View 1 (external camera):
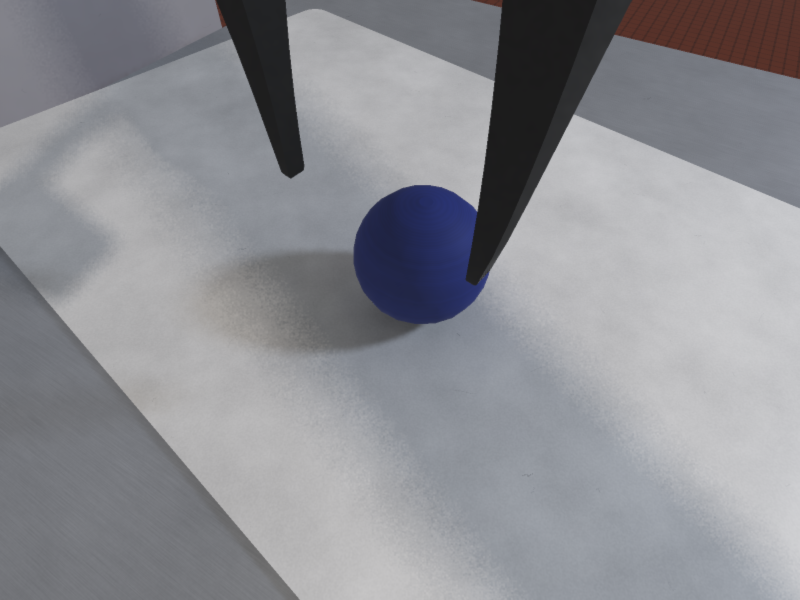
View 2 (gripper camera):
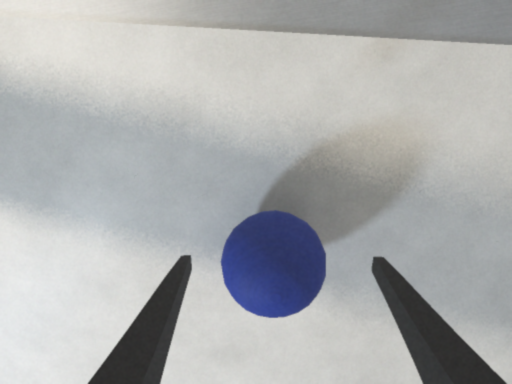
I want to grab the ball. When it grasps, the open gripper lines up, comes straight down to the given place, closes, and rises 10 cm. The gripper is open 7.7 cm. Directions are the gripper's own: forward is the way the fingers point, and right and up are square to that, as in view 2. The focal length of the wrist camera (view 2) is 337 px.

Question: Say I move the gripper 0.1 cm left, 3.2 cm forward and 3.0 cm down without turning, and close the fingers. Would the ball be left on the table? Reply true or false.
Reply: false

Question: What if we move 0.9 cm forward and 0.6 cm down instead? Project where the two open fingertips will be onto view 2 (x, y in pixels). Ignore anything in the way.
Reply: [196, 260] and [364, 261]

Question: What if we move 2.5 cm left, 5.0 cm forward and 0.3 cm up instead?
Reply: [163, 204] and [301, 205]

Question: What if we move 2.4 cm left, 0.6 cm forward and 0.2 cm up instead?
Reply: [139, 250] and [313, 251]

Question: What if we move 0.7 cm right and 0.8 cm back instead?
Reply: [204, 273] and [395, 275]
